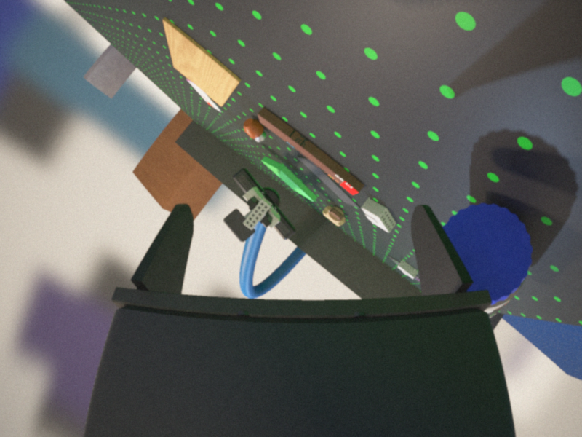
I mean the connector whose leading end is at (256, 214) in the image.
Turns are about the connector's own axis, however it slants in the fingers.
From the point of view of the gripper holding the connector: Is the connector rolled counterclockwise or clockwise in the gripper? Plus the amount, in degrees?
clockwise, 11.8°
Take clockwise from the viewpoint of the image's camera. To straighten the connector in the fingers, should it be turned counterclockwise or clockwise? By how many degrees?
clockwise, 11.8°
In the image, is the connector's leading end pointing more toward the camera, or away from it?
toward
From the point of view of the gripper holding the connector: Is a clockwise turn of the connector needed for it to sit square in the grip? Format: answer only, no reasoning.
no
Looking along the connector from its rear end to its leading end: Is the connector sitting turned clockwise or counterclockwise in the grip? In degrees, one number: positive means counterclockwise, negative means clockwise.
-11.8
